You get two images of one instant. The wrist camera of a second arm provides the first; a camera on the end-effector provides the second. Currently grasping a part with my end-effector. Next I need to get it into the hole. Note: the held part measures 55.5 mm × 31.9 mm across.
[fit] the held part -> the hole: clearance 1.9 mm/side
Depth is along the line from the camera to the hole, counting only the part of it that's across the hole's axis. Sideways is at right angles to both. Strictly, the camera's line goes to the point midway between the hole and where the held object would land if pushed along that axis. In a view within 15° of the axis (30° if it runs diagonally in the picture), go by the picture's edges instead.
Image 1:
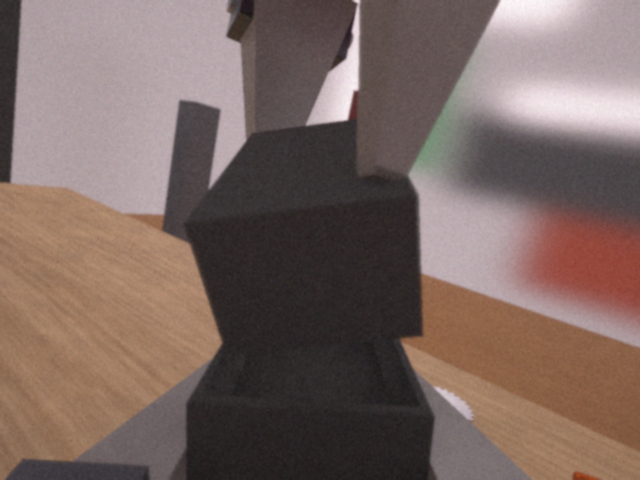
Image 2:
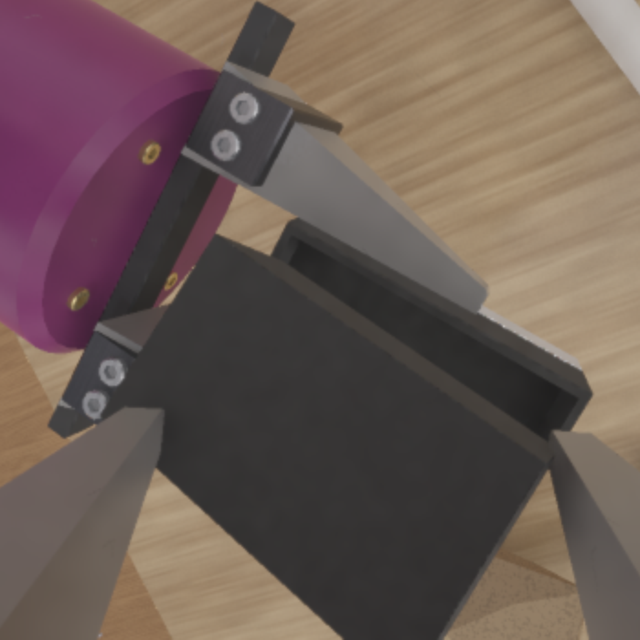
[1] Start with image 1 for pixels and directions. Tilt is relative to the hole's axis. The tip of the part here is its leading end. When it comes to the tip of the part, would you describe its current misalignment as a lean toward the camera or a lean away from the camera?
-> Away
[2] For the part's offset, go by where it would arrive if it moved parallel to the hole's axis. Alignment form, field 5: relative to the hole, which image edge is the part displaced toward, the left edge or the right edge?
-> Right edge
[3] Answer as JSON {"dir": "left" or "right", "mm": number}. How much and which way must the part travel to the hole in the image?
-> {"dir": "left", "mm": 1.2}
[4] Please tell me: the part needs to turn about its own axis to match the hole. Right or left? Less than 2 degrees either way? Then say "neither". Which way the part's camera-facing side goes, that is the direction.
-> neither
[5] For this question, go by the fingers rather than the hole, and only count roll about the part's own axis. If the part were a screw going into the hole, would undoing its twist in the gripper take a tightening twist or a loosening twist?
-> It would take a loosening twist of 31 degrees.
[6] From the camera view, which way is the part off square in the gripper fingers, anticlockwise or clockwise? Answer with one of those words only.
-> clockwise
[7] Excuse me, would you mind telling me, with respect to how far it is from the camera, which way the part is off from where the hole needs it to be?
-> Too near the camera
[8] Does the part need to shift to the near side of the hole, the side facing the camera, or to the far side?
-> far
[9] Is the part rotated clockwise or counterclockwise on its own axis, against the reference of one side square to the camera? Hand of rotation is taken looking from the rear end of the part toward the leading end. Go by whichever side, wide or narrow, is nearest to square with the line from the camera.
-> clockwise
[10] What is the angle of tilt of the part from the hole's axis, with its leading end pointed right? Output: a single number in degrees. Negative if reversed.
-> 11
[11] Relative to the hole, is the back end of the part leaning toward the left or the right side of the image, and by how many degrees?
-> Toward the left side, 11 degrees
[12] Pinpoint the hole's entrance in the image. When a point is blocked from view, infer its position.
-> (315, 330)
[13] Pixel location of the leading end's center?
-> (324, 260)
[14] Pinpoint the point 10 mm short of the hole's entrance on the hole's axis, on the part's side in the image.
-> (317, 289)
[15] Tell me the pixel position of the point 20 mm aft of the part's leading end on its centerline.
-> (311, 173)
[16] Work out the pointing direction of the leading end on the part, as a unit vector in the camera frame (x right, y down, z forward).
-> [0.14, 0.88, 0.46]
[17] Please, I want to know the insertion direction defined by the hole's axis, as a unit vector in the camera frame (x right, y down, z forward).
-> [-0.06, 0.98, 0.18]
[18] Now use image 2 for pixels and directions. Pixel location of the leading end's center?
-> (356, 430)
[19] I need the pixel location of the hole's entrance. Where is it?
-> (385, 396)
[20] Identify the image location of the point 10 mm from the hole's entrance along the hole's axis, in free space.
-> (377, 415)
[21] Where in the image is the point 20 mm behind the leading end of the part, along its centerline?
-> (309, 435)
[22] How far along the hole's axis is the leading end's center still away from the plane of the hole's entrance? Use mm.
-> 17.4 mm
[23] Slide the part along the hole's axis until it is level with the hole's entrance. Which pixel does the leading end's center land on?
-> (371, 395)
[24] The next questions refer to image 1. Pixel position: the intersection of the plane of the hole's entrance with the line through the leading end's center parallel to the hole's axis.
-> (320, 335)
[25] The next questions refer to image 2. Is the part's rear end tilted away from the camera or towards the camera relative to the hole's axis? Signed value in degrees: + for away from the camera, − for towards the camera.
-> -14
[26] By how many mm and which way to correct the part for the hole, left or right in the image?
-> 2.5 mm right
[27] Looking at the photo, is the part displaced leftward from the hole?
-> Yes
